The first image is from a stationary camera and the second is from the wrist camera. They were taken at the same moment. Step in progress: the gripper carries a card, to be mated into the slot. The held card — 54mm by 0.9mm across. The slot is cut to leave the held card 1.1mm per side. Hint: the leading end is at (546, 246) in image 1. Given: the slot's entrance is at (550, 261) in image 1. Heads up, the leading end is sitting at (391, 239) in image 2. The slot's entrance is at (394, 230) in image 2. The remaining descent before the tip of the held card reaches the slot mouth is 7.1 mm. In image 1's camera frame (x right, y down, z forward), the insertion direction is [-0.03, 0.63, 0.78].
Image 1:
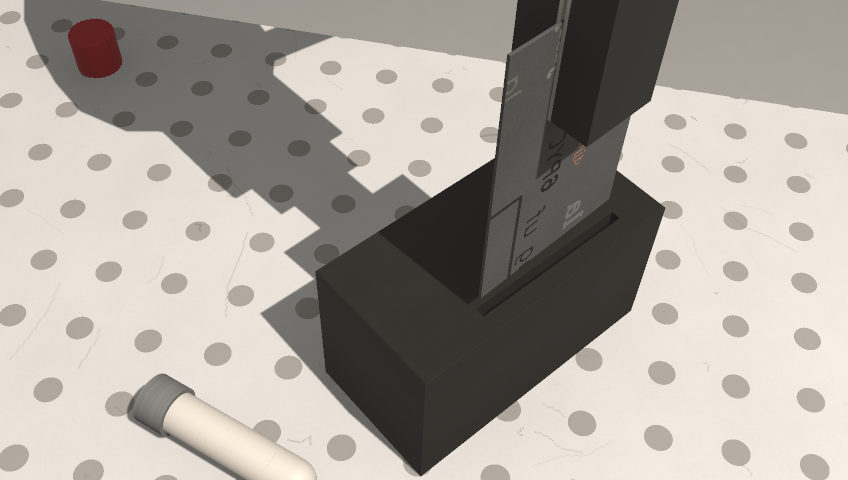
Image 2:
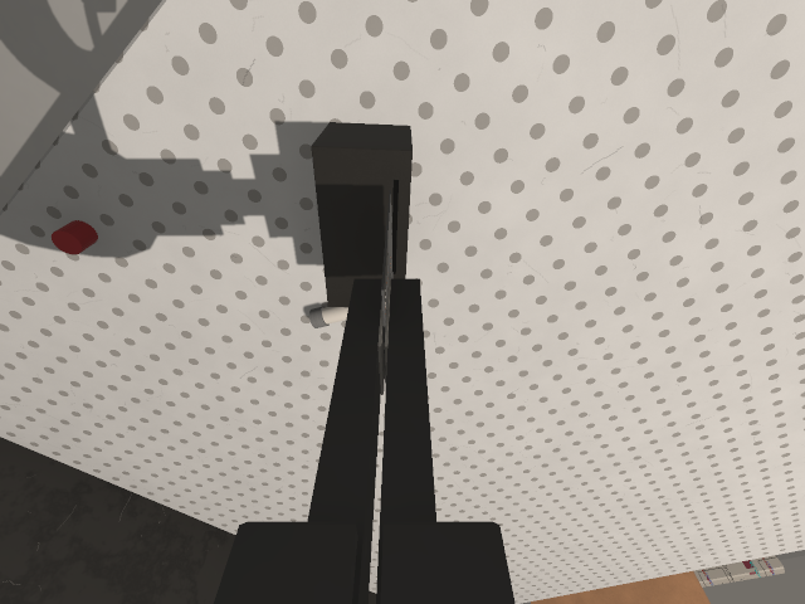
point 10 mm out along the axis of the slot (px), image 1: (555, 240)
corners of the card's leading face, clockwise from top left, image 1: (481, 294), (603, 200), (605, 202), (484, 296)
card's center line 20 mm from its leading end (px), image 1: (555, 200)
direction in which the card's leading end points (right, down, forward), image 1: [-0.03, 0.63, 0.78]
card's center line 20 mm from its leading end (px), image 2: (390, 258)
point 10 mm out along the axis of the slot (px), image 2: (394, 239)
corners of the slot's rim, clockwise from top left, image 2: (392, 179), (399, 179), (395, 274), (390, 274)
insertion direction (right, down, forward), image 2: [0.00, -0.60, 0.80]
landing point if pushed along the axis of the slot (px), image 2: (391, 233)
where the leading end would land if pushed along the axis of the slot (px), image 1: (543, 261)
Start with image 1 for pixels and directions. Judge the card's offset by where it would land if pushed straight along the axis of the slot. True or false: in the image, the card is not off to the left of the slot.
False
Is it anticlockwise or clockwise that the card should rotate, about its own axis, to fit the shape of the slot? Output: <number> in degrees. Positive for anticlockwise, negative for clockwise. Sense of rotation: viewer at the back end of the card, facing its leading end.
-2
